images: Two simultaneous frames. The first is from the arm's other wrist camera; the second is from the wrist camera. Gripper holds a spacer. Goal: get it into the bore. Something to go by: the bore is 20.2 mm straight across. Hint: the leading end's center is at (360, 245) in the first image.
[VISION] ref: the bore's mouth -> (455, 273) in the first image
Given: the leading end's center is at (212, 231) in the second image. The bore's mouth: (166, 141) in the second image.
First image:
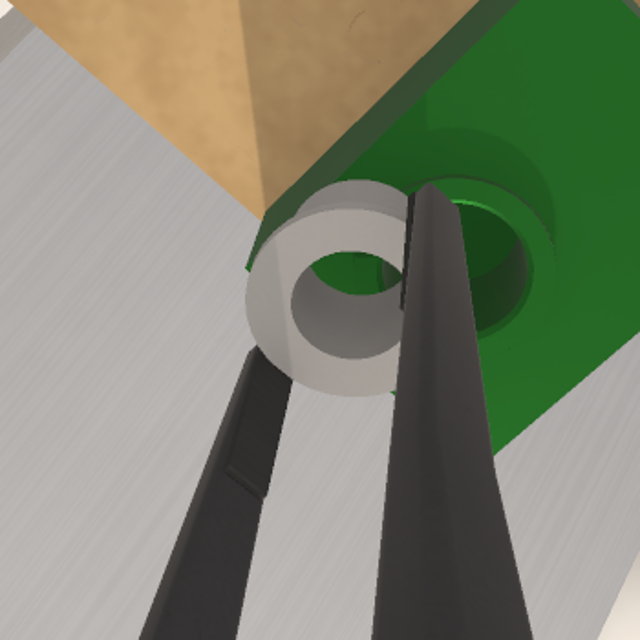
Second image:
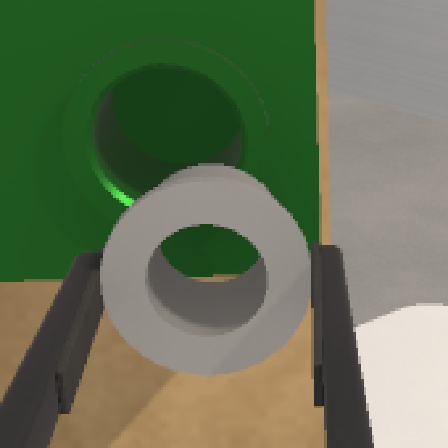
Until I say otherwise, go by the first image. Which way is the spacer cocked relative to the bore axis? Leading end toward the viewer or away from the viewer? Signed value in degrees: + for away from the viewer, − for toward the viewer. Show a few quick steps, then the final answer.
If it were straight, the spacer would be seen about 24° from end-on
It's seen about 26° from end-on
Its rear end leans 26 - 24 = 2° away from the viewer, so its leading end points toward the viewer
So: -2
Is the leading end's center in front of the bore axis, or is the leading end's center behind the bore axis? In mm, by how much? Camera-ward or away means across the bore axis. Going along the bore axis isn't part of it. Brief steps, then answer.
The first image: leading end at (360, 245), bore at (455, 273)
The second image: leading end at (212, 231), bore at (166, 141)
Let g be the gap along the axis, d the offset away from the first image's camera, and s the offset to the right in the first image
s ≈ -13.2 mm
In the first image it looks -3.9 mm out along the axis: 0.42 g + 0.91 d + 0.08 s = -3.9
In the second image it looks 9.9 mm out along the axis: 0.34 g - 0.82 d - 0.46 s = 9.9
Solving: g = 1.8 mm, d = -3.9 mm
So: in front, 3.9 mm
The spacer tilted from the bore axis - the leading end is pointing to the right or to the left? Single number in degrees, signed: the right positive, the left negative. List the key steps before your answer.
Leading end at (360, 245)
10 mm back along its center line: (356, 280)
If it were straight, that would be at (355, 276)
The difference has a component of 0.5 px to the right
At about 7.82 px/mm, that's 0.5 / 7.82 = 0.1 mm
Its rear end leans asin(0.1 / 10) = 1° that way, so its leading end points to the left
So: -1
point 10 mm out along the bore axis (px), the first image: (455, 304)
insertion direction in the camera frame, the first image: [-0.01, -0.38, 0.93]
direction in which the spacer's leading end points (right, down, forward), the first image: [-0.02, -0.42, 0.91]
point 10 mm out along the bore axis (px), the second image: (158, 167)
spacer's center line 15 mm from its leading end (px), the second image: (207, 274)
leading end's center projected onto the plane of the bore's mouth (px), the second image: (212, 226)
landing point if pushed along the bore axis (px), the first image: (361, 240)
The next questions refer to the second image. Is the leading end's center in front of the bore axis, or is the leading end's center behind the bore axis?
behind
